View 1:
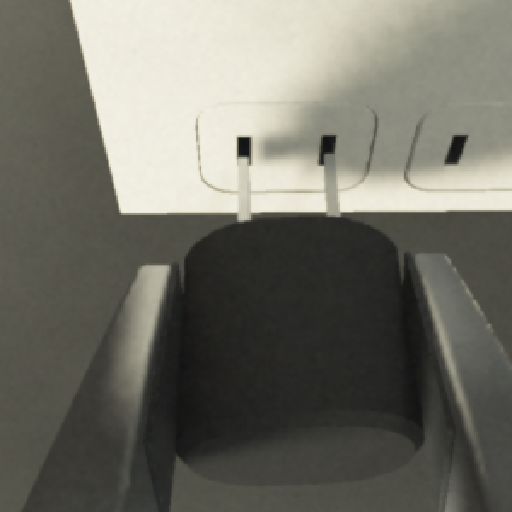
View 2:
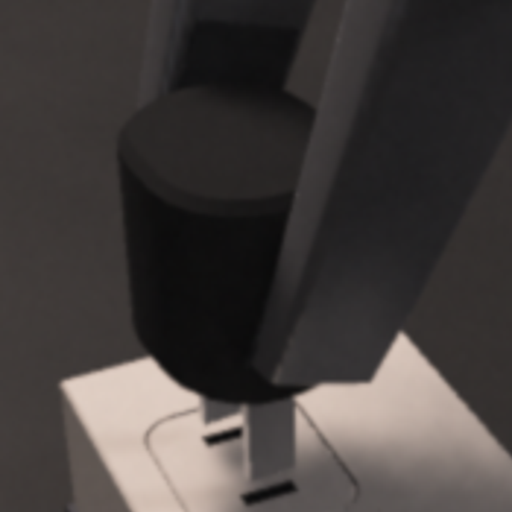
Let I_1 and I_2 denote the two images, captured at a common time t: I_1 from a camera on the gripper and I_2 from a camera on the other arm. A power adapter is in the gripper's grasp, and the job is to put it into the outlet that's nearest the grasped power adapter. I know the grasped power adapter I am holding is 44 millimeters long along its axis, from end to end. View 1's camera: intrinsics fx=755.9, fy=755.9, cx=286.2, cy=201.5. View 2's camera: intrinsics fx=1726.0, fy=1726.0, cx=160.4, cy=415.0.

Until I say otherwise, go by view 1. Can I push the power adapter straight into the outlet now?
No. Roll the power adapter 4 degrees clockwise, as seen from its rear end. Then push it straight in.
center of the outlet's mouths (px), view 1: (285, 150)
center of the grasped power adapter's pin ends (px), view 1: (286, 167)
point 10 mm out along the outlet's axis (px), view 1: (288, 203)
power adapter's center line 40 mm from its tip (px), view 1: (299, 429)
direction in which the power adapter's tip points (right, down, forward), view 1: [-0.04, -0.81, 0.59]
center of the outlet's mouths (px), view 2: (249, 463)
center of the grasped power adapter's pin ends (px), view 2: (247, 444)
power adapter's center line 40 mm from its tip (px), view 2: (235, 165)
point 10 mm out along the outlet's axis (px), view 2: (246, 400)
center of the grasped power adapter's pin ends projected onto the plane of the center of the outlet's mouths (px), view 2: (248, 463)
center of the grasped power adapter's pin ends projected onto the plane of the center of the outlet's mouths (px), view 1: (285, 151)
